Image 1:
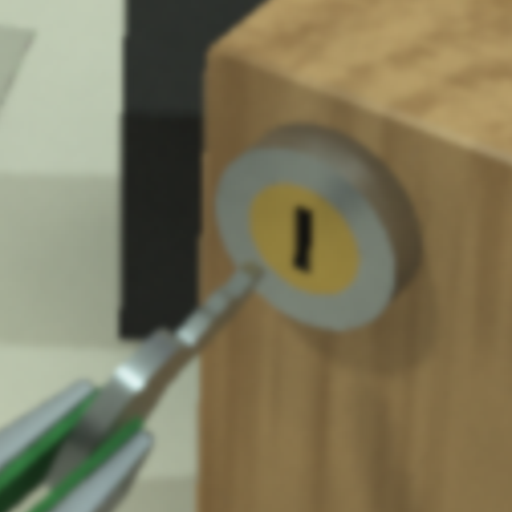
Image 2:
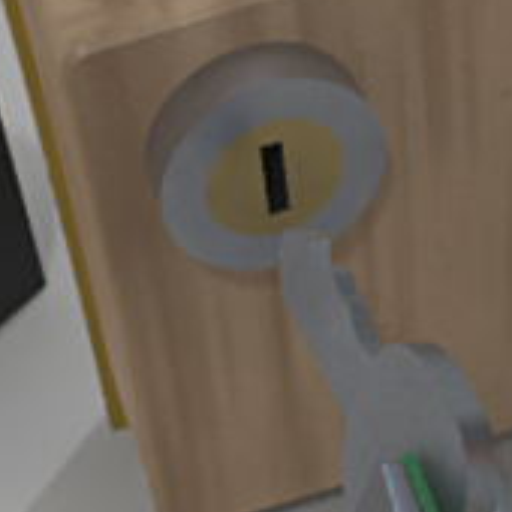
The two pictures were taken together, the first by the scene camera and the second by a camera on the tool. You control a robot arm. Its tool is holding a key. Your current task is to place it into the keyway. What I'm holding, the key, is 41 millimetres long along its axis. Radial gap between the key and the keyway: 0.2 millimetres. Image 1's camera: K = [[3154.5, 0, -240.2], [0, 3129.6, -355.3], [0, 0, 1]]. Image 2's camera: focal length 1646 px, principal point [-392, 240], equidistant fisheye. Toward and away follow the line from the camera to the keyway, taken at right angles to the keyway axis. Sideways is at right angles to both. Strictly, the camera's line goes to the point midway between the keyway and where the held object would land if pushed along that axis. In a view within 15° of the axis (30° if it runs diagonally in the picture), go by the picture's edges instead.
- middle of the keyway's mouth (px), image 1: [303, 239]
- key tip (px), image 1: [254, 272]
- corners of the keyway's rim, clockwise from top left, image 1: [295, 203], [313, 211], [310, 274], [293, 267]
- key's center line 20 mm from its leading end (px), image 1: [166, 364]
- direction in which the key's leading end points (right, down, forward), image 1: [0.60, -0.38, 0.70]
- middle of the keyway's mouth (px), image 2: [275, 178]
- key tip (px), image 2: [291, 238]
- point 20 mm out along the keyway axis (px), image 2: [341, 314]
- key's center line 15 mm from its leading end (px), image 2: [349, 344]
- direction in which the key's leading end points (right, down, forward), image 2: [-0.06, -0.63, 0.77]
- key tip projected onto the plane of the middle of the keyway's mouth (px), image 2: [263, 182]
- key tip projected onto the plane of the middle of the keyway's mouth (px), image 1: [294, 235]
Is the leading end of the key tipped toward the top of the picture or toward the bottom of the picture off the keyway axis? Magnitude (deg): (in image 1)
2 deg up
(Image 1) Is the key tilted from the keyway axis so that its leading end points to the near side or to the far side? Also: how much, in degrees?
1 deg to the far side
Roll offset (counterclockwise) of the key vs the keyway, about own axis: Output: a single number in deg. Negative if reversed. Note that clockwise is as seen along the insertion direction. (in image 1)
-21
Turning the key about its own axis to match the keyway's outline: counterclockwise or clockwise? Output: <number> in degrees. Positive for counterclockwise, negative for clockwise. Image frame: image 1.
21
